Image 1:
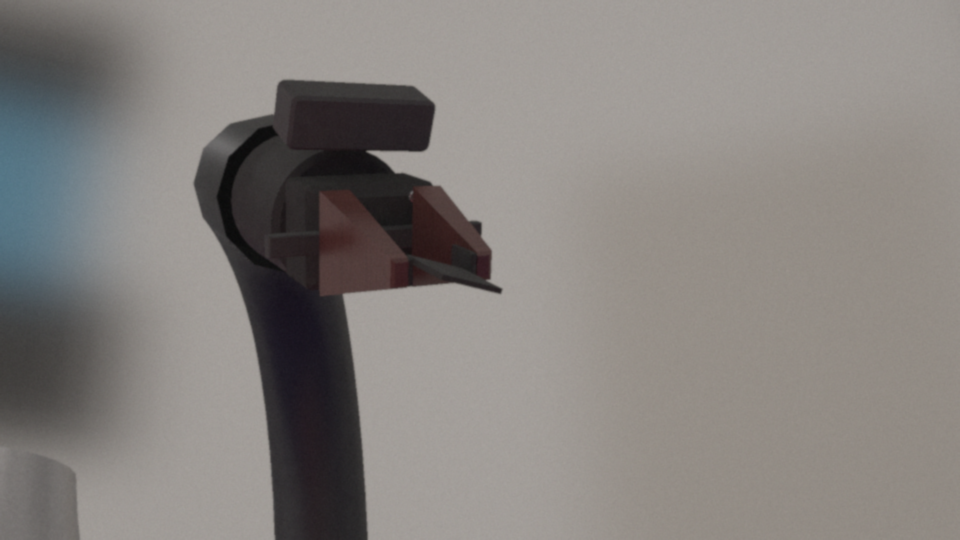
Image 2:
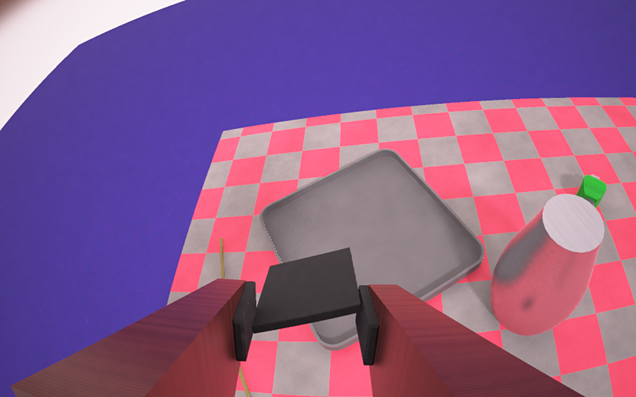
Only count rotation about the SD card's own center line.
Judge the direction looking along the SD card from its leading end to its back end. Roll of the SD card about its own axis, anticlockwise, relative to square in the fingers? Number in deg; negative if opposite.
-17
